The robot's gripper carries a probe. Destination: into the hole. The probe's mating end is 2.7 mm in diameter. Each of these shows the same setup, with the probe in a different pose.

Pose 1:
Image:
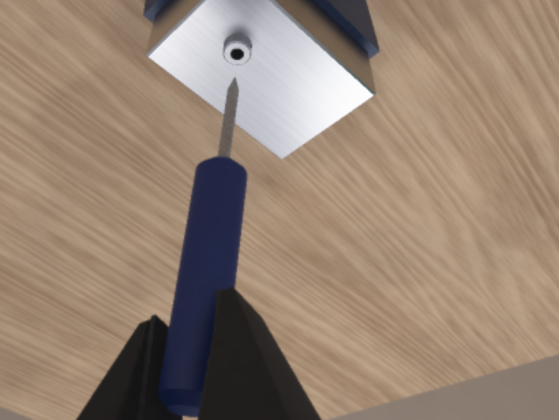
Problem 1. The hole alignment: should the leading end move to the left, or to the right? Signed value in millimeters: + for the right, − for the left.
0.1
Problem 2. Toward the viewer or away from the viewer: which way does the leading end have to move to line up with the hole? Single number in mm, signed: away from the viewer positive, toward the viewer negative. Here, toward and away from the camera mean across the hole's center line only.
-1.6
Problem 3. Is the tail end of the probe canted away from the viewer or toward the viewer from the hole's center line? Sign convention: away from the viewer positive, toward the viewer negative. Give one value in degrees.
10.9
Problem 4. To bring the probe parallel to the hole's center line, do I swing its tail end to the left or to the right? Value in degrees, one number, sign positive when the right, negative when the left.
3.2
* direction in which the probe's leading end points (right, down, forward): [0.13, -0.82, 0.56]

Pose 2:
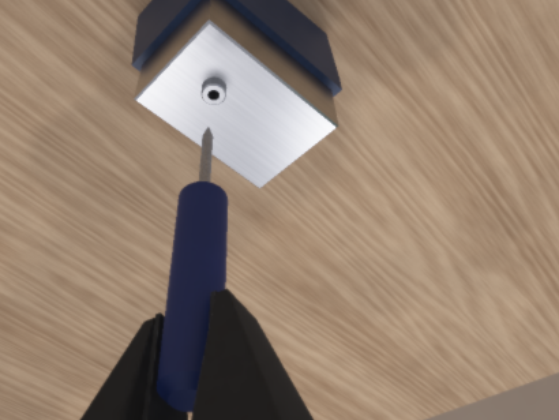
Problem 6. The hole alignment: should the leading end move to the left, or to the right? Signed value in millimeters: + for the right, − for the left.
0.8
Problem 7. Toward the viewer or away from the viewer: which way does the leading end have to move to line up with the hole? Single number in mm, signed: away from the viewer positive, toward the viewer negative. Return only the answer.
1.1
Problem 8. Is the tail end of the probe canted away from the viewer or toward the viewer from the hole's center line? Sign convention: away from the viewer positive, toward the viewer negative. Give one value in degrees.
0.0
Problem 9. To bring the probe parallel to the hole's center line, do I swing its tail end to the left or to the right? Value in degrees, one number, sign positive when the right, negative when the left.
0.0
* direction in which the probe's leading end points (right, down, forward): [0.05, -0.65, 0.76]

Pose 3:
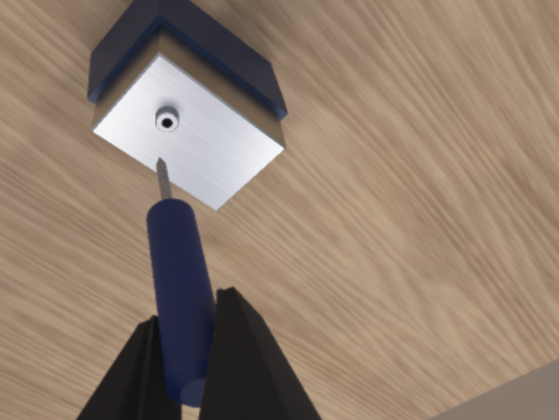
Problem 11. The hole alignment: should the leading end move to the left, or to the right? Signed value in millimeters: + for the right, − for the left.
1.8
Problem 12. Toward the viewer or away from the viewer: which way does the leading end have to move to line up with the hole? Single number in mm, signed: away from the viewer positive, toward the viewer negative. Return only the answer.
2.1
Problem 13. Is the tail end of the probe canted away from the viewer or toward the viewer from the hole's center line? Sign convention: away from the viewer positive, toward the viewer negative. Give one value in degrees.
-4.8
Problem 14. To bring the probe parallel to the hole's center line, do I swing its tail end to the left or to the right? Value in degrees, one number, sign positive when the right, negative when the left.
-6.0
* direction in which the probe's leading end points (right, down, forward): [-0.15, -0.53, 0.83]

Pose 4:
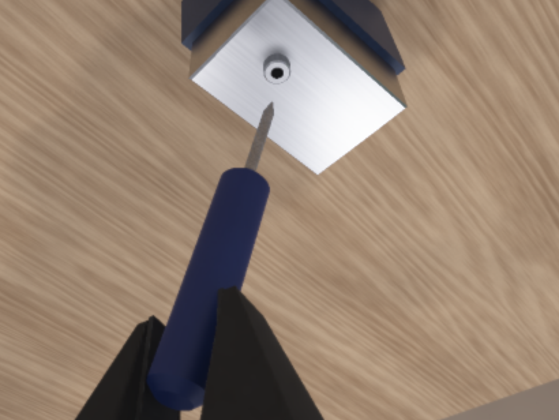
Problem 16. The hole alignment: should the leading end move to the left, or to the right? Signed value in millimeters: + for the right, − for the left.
1.8
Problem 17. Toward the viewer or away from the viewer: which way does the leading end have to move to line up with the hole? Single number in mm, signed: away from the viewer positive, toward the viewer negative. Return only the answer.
-0.2
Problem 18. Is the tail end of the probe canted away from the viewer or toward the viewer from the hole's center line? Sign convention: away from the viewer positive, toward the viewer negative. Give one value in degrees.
5.9
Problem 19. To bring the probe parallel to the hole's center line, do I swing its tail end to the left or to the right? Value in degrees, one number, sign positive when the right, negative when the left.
14.9
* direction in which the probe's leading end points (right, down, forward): [0.28, -0.73, 0.63]

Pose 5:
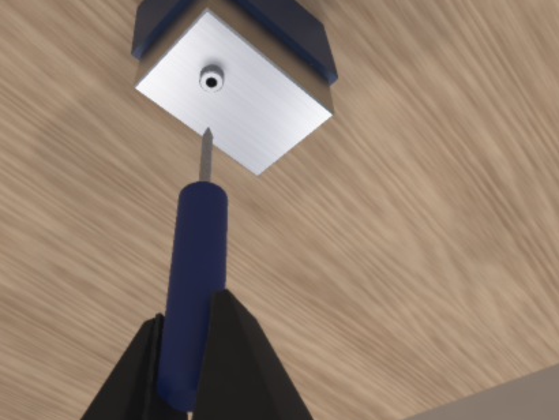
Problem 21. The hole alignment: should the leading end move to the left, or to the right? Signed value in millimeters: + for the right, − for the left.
0.0
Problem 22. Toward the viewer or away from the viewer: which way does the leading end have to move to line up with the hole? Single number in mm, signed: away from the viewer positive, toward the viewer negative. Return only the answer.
0.0
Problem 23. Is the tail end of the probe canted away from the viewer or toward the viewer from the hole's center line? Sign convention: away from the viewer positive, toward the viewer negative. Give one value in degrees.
0.0
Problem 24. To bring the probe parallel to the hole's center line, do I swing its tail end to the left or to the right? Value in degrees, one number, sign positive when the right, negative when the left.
0.0
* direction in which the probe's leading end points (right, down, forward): [0.05, -0.65, 0.76]

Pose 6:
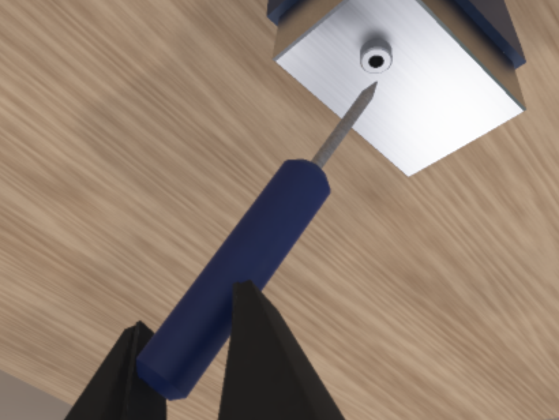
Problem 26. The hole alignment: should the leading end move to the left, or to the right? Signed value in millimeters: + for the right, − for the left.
0.0
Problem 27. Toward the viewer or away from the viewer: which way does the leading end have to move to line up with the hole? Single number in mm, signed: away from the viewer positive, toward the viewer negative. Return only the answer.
0.0
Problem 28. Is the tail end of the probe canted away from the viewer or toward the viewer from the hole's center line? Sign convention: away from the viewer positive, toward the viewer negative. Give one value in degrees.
12.9
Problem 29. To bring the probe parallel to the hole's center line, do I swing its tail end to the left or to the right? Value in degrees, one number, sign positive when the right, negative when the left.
30.3
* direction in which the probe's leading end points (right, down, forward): [0.59, -0.74, 0.32]

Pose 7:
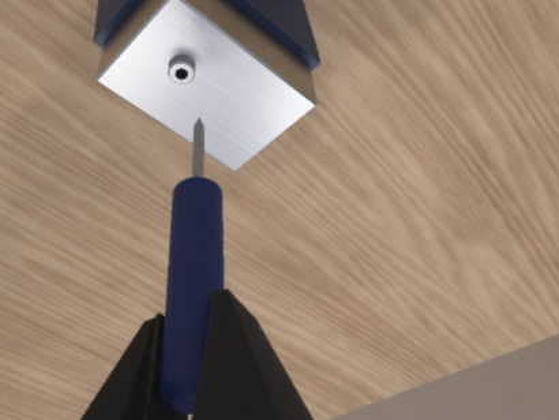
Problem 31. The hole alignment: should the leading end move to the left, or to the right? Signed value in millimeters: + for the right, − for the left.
-4.9
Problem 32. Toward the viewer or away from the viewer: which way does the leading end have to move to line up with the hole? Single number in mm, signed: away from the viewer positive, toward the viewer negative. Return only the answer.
-6.8
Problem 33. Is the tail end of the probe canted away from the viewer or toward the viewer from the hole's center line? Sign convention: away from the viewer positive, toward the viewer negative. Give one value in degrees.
-0.1
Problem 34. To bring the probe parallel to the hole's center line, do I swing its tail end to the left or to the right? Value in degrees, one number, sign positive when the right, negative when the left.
-0.2
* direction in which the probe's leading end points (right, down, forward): [0.01, -0.69, 0.73]

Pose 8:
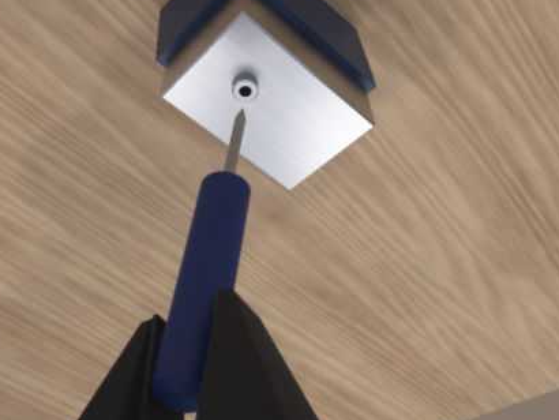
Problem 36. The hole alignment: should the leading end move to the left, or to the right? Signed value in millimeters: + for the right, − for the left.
0.7
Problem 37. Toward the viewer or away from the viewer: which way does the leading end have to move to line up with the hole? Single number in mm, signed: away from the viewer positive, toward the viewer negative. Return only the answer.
1.7
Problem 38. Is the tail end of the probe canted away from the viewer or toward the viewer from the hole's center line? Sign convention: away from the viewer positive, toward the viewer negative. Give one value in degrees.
5.7
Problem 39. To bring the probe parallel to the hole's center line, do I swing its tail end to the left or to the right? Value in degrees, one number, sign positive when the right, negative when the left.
7.4
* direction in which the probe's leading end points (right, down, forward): [0.17, -0.71, 0.68]
